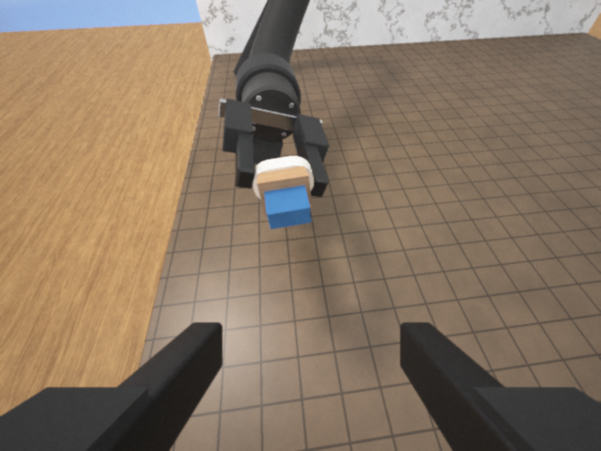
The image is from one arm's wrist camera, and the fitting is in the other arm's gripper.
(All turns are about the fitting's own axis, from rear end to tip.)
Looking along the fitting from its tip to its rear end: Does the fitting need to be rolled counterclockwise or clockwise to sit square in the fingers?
clockwise
